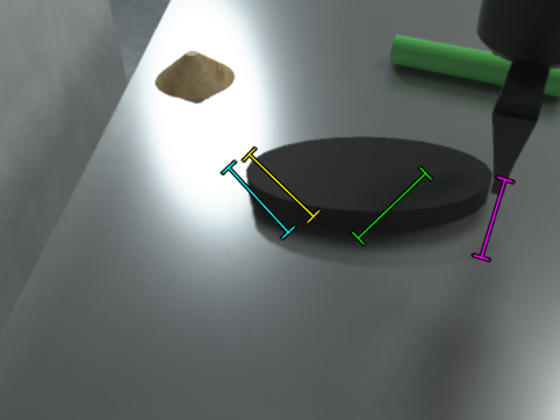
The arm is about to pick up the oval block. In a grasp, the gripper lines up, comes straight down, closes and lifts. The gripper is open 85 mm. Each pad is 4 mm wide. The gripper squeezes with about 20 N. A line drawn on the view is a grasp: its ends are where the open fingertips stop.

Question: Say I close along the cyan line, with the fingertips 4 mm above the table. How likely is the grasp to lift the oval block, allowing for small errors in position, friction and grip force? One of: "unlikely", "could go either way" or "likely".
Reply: unlikely
